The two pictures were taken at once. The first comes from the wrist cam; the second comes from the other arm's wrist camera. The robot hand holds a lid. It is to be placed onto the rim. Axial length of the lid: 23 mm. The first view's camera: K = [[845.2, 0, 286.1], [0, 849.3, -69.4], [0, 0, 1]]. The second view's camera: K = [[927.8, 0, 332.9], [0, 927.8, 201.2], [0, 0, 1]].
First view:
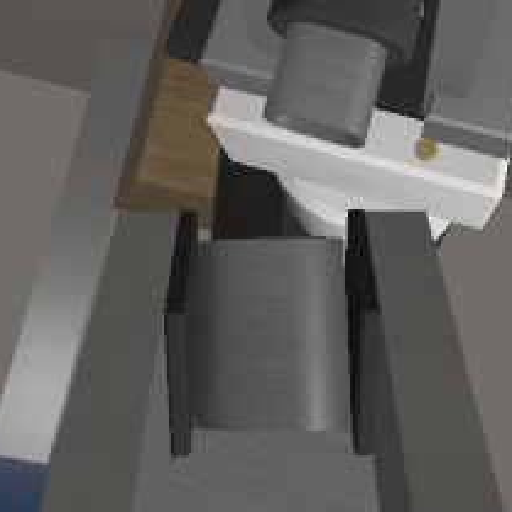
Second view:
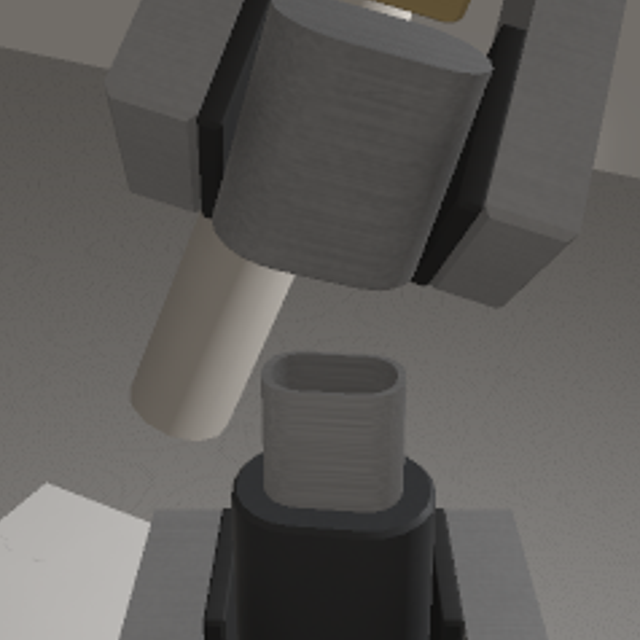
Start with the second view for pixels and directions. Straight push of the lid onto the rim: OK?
No. Swing the lid's back end 17 deg left and 6 deg away from the camera, pivoting on its leading end. Twist it 11 deg clockwise, as seen from its back end. Move the lid 2.1 mm right and 2.9 mm away from the camera. Then slide it straight on.
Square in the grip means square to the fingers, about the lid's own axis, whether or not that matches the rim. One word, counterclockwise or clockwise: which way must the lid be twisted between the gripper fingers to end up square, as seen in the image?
clockwise
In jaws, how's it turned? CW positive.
-12°
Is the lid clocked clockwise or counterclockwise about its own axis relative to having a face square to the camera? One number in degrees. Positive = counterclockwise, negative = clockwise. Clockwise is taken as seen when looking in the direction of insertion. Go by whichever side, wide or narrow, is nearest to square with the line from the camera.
+12
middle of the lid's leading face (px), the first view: (270, 240)
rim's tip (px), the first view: (313, 129)
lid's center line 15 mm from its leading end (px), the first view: (272, 355)
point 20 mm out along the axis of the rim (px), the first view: (276, 265)
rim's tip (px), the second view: (333, 373)
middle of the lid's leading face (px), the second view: (313, 244)
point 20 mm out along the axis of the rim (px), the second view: (333, 203)
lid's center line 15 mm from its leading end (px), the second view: (357, 111)
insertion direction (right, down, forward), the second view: [0.00, 0.94, 0.33]
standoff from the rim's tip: 16.6 mm
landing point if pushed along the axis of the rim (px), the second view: (314, 386)
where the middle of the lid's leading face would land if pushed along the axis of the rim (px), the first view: (301, 131)
